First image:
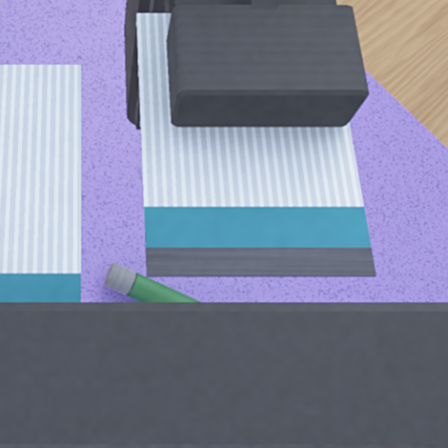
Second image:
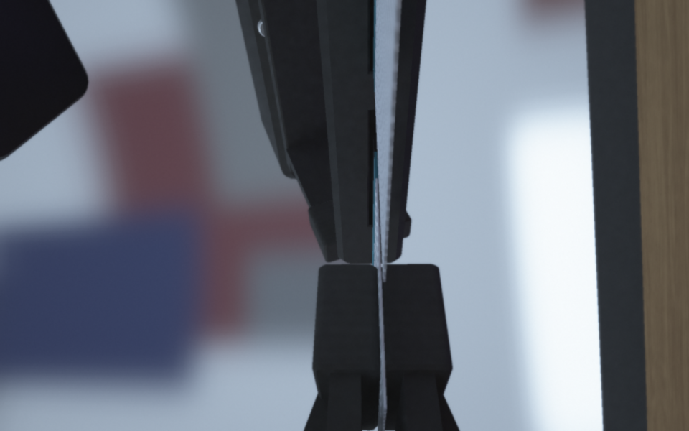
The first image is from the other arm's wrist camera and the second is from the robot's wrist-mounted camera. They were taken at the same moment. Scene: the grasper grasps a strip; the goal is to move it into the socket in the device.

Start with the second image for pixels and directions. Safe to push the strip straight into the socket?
Yes. It's lined up and straight, so guide it straight in.
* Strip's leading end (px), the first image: (261, 276)
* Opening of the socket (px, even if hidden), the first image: (265, 318)
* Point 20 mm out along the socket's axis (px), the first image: (250, 178)
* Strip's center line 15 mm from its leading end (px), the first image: (250, 174)
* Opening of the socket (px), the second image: (373, 175)
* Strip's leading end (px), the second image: (373, 197)
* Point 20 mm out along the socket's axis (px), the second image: (375, 260)
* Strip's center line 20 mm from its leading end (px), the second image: (376, 289)
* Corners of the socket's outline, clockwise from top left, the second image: (369, 111), (378, 110), (376, 225), (368, 226)
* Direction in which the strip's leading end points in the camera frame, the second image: [0.02, -0.76, 0.65]
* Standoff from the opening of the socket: 5.6 mm
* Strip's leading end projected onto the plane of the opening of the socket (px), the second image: (373, 175)
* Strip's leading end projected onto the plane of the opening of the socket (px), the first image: (265, 318)
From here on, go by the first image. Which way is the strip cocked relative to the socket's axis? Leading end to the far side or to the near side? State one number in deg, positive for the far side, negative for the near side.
0
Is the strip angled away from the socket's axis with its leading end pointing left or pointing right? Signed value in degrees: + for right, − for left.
0
